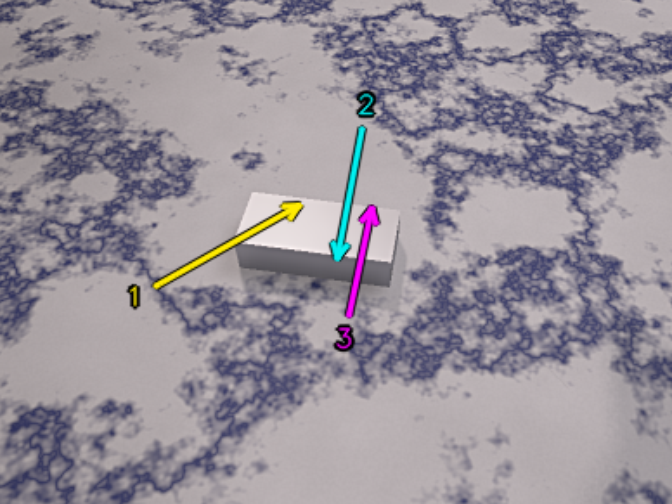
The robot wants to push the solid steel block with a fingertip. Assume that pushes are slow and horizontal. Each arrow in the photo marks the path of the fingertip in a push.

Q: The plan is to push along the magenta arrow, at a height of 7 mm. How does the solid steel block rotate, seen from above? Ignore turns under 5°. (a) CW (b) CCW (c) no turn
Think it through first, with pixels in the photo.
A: The push goes from (349, 315) to (371, 208).
In the photo, it goes mostly up.
The center of mass is at (320, 239). Projected to the push's height, it's at (319, 235).
The push's line passes right of the center of mass.
Pushing up, right of the center of mass, turns it counterclockwise.
Answer: b
